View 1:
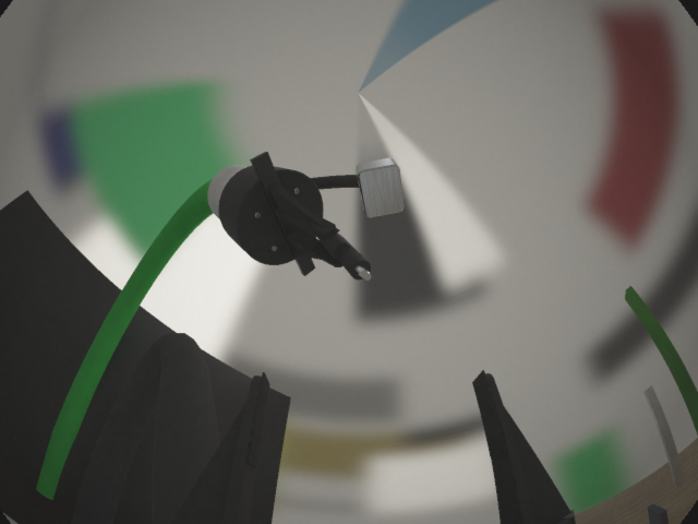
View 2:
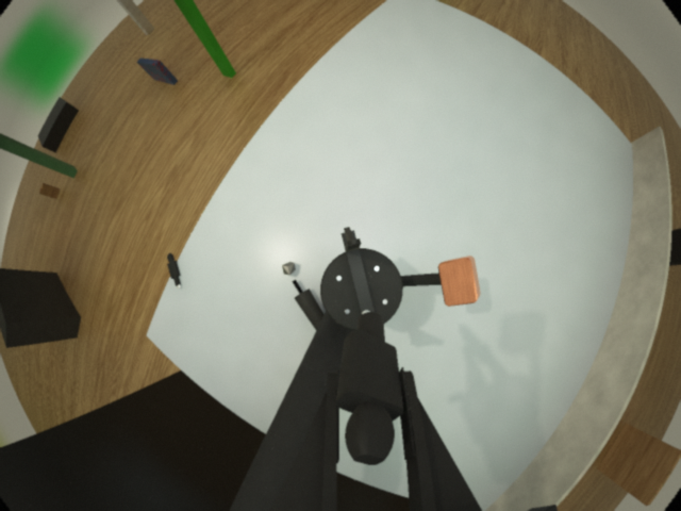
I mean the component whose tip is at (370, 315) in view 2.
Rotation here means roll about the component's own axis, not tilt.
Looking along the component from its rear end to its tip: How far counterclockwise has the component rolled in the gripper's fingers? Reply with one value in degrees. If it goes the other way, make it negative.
-28
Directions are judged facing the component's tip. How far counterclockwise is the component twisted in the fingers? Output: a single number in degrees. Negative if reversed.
28
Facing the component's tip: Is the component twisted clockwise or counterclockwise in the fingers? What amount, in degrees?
Counterclockwise, 28 deg
